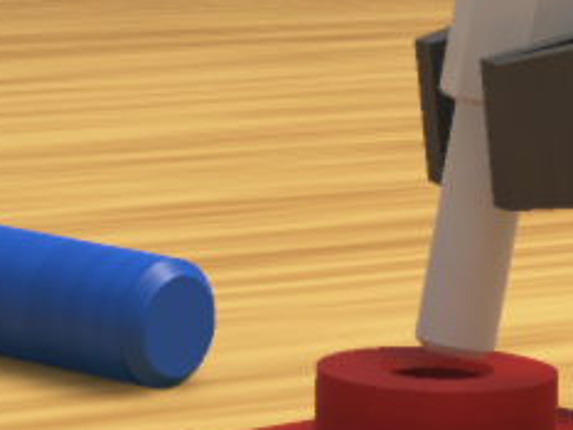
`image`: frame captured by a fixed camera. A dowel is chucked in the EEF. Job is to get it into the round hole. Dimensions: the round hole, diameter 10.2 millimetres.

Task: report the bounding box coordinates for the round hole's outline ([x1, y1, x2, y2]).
[387, 359, 486, 377]

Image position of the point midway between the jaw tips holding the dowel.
(461, 124)

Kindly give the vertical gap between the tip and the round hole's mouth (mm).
2

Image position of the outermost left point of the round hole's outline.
(387, 366)

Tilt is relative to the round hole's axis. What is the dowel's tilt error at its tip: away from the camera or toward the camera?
The tip is off by 3° toward the camera.

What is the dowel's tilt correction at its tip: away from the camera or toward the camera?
The tip needs 3° away from the camera.

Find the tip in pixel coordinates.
(453, 351)

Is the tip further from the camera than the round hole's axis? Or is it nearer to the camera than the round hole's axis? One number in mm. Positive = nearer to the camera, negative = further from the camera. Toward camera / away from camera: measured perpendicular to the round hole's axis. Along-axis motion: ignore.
+2

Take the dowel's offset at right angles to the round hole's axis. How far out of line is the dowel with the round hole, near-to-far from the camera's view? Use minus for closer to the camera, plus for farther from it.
-2 mm

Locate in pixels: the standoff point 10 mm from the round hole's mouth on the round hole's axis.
(440, 272)

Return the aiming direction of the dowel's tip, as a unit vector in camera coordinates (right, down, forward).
[-0.17, 0.98, 0.12]

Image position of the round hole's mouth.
(437, 368)

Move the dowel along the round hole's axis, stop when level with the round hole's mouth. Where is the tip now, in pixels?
(452, 372)

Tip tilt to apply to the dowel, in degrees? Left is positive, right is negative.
-8°

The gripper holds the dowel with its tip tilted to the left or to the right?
The tip is tilted to the left.

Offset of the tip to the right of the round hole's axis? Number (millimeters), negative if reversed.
+2

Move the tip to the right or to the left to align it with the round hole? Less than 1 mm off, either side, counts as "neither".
Left

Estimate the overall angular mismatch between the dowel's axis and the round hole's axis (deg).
9
